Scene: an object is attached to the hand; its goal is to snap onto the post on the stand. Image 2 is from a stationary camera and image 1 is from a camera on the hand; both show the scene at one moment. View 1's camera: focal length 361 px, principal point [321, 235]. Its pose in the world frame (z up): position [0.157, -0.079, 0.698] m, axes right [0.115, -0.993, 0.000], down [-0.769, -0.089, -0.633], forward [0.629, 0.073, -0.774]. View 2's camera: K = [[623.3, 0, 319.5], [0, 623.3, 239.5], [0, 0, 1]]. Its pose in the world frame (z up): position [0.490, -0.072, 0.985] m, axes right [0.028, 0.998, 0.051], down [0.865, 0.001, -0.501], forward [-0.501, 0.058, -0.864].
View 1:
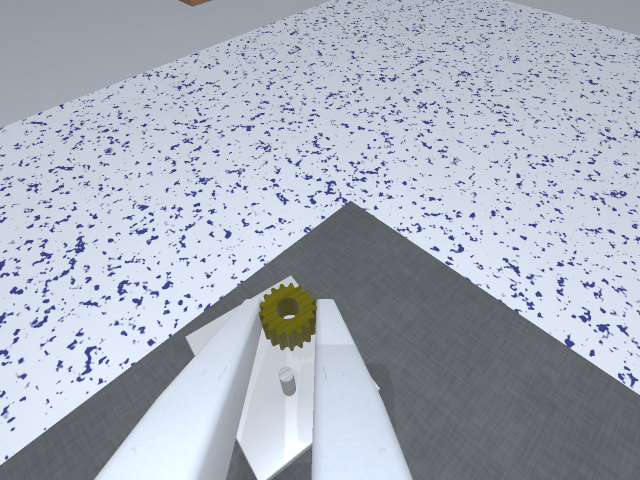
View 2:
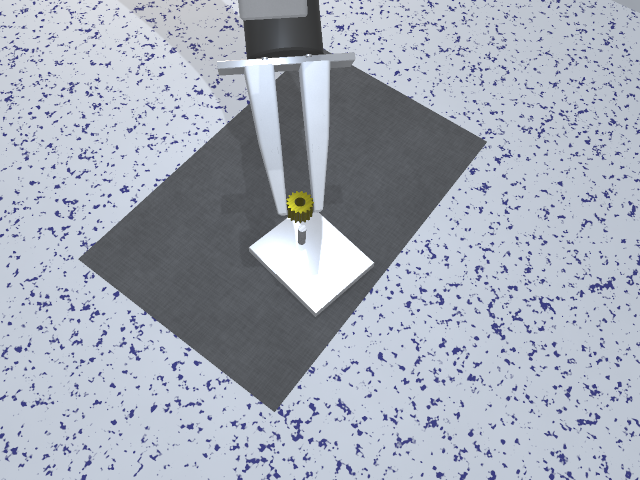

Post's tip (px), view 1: [286, 374]
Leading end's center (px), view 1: [290, 324]
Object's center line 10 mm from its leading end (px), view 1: [288, 313]
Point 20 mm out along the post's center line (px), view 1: [282, 358]
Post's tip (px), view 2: [302, 228]
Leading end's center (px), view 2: [299, 212]
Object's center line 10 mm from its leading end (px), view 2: [299, 205]
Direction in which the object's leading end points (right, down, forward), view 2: [-0.05, 0.51, 0.86]
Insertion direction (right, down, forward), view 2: [-0.05, 0.50, 0.86]
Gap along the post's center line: 37.5 mm
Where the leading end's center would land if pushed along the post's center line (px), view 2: [298, 235]
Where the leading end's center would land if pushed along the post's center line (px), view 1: [295, 359]

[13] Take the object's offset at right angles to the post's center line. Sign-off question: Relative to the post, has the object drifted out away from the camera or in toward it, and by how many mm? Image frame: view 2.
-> In toward the camera, 7.7 mm

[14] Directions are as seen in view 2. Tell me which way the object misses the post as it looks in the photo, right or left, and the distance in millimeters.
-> Left, 2.8 millimeters
